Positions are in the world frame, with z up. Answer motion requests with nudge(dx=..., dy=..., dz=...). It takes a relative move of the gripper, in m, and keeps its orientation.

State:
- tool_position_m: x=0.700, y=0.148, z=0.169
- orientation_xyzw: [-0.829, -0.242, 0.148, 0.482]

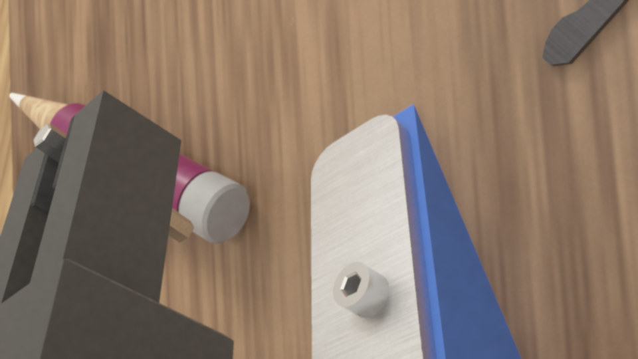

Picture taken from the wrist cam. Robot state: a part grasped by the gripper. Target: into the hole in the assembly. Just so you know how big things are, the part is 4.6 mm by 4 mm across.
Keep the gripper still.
nudge(dx=0.000, dy=0.000, dz=0.000)
